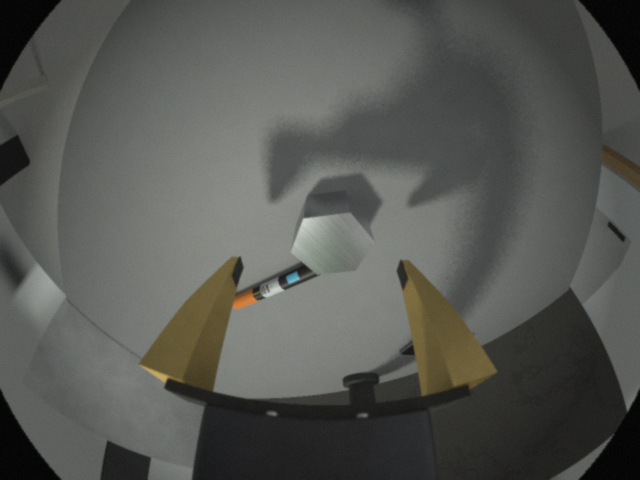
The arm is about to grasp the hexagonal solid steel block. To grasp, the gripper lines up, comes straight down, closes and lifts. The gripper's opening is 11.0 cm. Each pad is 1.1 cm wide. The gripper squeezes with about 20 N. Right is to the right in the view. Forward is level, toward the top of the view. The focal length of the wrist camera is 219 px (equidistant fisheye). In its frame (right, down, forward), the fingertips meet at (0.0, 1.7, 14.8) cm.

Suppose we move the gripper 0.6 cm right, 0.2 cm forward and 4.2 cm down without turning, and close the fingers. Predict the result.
It's held firmly, and lifts cleanly.

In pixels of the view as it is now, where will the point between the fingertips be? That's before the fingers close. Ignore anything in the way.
(327, 227)
